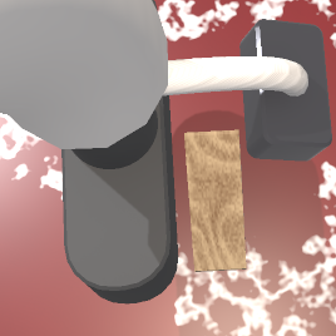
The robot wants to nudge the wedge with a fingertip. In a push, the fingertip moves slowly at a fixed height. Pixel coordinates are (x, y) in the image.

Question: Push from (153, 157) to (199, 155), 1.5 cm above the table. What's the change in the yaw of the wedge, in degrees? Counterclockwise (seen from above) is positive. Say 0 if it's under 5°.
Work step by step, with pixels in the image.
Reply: In the image, it goes mostly right.
The center of mass is at (216, 188).
The push's line passes above the center of mass.
Pushing right, above the center of mass, turns it clockwise.
Answer: -9
